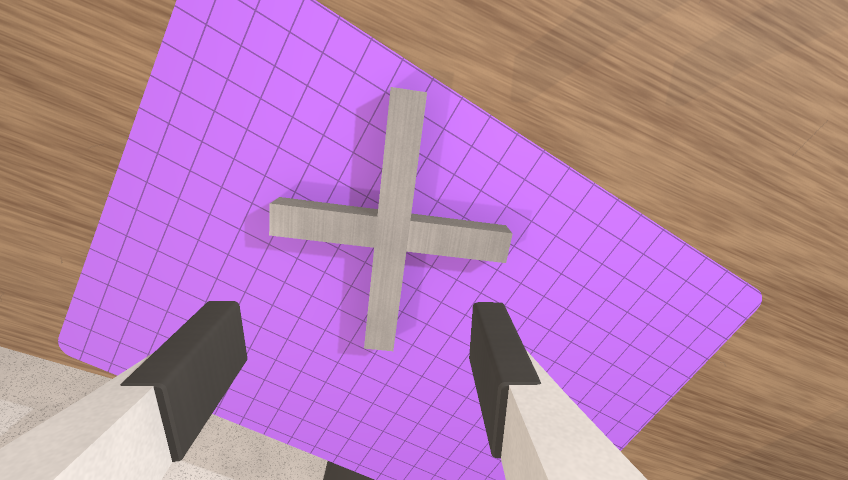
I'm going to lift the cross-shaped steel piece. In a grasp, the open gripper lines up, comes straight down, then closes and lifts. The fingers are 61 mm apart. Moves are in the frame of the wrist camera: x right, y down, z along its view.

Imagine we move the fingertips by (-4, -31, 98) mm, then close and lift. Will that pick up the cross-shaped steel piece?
No.

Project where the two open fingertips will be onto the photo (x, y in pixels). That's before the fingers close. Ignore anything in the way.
(325, 227) and (441, 228)

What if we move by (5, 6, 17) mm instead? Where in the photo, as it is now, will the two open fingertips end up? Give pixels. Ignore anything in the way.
(284, 338) and (478, 338)

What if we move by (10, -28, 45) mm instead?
(325, 230) and (482, 232)

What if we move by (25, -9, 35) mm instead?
(361, 282) and (528, 283)
